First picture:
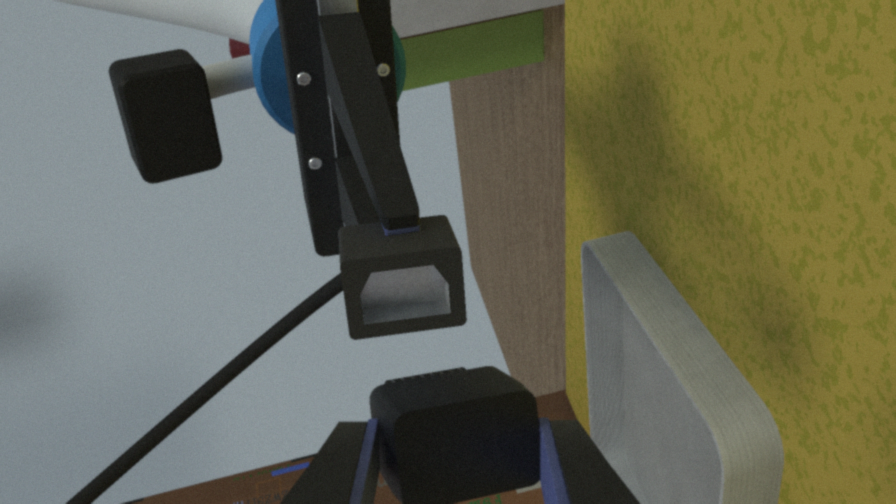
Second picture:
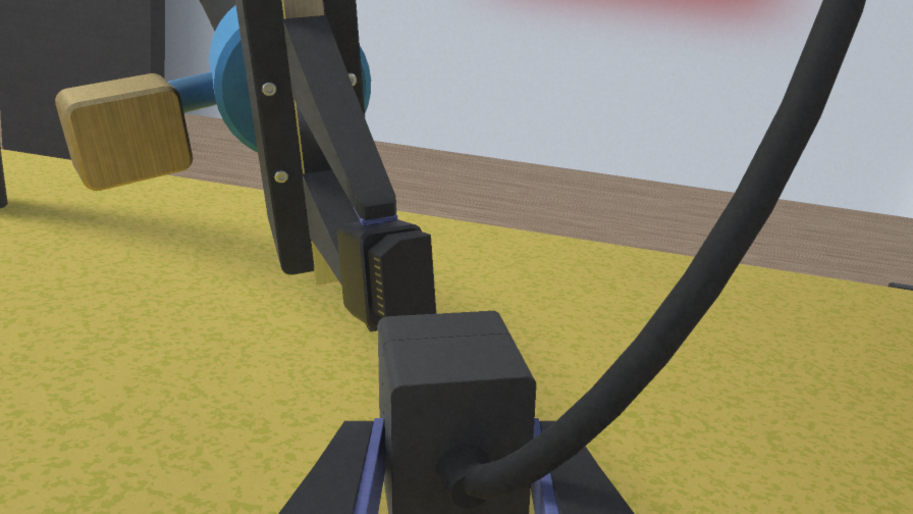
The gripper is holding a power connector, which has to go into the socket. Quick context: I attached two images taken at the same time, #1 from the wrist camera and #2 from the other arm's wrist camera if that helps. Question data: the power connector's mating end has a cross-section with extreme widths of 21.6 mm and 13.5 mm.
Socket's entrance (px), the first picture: (405, 294)
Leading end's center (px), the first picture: (428, 408)
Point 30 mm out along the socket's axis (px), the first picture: (418, 354)
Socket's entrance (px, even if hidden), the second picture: (439, 389)
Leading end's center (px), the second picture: (409, 283)
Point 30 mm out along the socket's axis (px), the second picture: (418, 319)
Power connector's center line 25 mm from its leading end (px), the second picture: (370, 265)
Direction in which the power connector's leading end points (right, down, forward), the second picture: [0.46, 0.16, -0.88]
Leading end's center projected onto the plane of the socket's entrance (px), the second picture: (441, 388)
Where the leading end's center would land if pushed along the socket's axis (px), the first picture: (404, 295)

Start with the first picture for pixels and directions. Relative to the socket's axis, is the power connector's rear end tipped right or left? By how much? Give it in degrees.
Right, 11.1°

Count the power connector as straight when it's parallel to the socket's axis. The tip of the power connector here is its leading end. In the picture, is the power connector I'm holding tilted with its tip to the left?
Yes

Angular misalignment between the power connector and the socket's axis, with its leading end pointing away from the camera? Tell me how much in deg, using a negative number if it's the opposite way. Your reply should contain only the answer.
16.6

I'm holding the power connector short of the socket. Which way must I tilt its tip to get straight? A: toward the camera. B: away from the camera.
A

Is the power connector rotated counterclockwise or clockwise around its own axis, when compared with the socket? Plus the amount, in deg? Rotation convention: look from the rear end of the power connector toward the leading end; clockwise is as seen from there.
Clockwise, 1.7°

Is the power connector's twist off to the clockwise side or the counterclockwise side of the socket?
clockwise

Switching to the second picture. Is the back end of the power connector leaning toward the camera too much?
No

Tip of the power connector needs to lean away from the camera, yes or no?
Yes

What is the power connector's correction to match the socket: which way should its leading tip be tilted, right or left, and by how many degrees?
Left, 19.3 degrees
